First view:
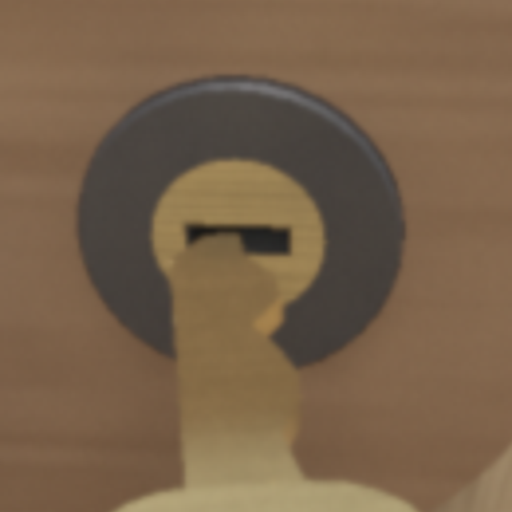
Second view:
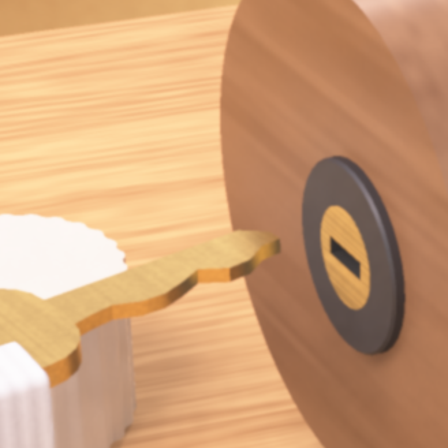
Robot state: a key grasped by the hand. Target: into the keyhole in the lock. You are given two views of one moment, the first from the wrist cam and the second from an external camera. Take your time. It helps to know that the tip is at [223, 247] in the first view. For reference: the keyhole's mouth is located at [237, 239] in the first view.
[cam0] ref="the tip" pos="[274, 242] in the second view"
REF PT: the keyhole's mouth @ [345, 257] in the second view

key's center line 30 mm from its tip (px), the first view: [249, 478]
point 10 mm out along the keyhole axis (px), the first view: [223, 301]
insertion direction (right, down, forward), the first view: [0.14, -0.62, 0.77]
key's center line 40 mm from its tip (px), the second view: [6, 339]
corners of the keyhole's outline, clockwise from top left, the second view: [330, 234], [360, 262], [360, 280], [330, 253]
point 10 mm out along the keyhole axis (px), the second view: [277, 274]
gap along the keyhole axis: 10 mm
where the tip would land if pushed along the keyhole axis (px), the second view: [345, 224]
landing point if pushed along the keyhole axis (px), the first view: [238, 184]
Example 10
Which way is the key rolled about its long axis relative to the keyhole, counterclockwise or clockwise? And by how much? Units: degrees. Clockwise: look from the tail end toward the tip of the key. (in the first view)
0 degrees
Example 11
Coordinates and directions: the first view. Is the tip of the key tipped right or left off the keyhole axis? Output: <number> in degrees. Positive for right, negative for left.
-10
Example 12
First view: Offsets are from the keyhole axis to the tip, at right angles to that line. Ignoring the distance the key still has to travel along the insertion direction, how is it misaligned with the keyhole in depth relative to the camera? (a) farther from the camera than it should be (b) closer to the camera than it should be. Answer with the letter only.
b
